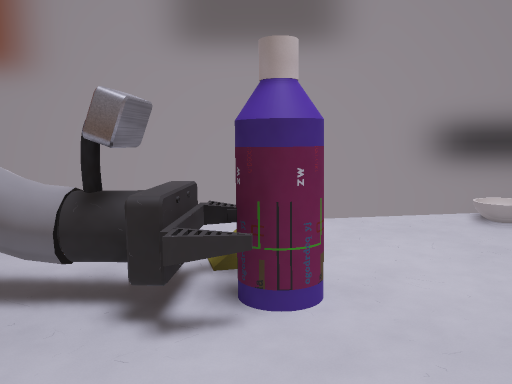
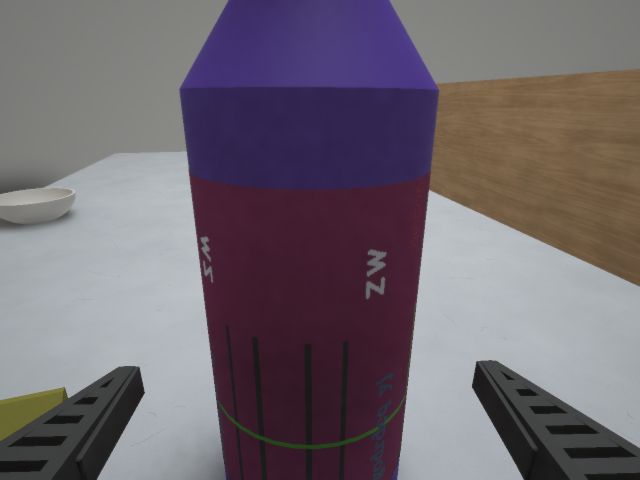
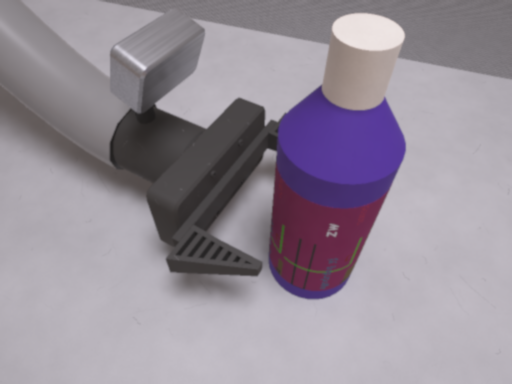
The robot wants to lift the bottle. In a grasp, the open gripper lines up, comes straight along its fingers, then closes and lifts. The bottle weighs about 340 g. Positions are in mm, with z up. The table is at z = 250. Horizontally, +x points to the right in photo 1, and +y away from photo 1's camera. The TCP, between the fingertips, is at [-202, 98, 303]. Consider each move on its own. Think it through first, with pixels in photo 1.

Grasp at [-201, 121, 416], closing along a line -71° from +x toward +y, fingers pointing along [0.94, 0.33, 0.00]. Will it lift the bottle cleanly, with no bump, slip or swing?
Open fingertips: [238, 83] and [280, 64]
Their height above the table: 166 mm
Way in: clear.
The fingers overlap it by 7 mm from their tips.
They only catch its edge, so the first finger pushes it aside.
Answer: No.

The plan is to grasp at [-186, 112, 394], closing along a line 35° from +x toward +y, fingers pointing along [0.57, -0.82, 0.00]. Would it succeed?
Open fingertips: [220, 100] and [323, 104]
Their height above the table: 144 mm
Way in: clear.
The fingers overlap it by 12 mm from their tips.
They meet a corner or a slope.
That's too steep for friction to hold.
Answer: No
